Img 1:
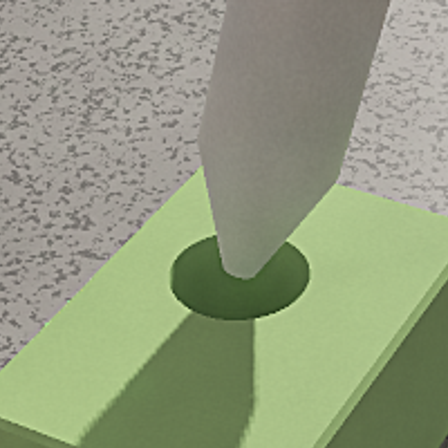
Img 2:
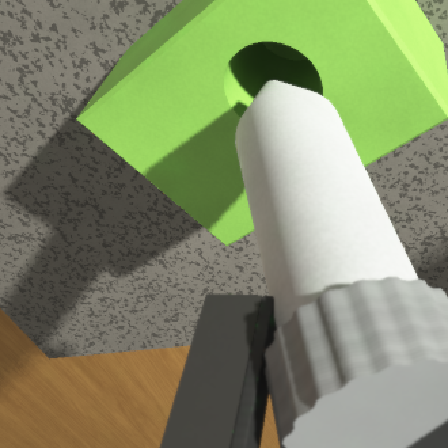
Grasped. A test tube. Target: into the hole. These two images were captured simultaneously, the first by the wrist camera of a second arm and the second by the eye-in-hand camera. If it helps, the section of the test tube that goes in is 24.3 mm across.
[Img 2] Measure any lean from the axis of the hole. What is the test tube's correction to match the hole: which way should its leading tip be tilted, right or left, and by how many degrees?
Right, 17 degrees

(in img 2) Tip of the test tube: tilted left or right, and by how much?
Left by 17°

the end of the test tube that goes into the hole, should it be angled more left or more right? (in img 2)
right
